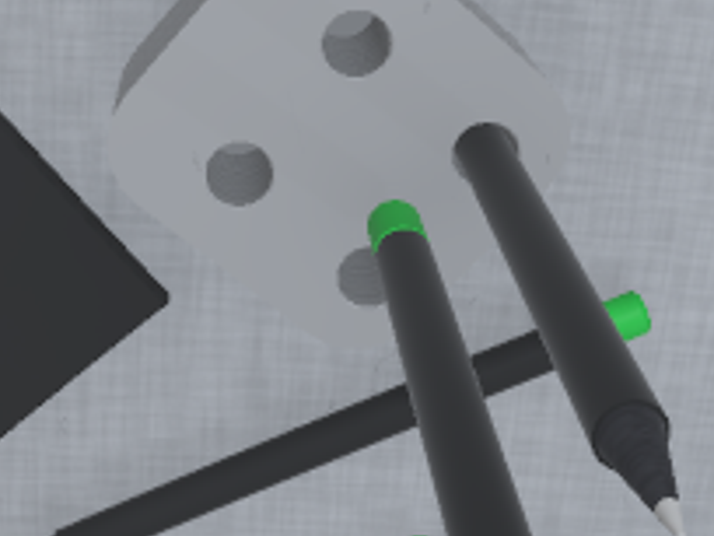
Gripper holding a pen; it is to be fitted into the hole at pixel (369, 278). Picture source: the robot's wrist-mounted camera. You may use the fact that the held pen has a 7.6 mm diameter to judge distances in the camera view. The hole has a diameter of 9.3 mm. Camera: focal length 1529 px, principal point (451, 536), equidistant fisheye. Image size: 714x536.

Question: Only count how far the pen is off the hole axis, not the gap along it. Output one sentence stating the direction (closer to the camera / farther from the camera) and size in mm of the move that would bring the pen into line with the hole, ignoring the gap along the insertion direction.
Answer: Move it 8 mm farther from the camera.

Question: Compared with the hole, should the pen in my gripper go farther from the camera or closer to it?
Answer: It should go farther from the camera.

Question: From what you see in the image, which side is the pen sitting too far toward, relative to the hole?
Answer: The right

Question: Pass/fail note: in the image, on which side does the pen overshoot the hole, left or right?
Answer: Right

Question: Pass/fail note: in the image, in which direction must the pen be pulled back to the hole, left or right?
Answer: Left
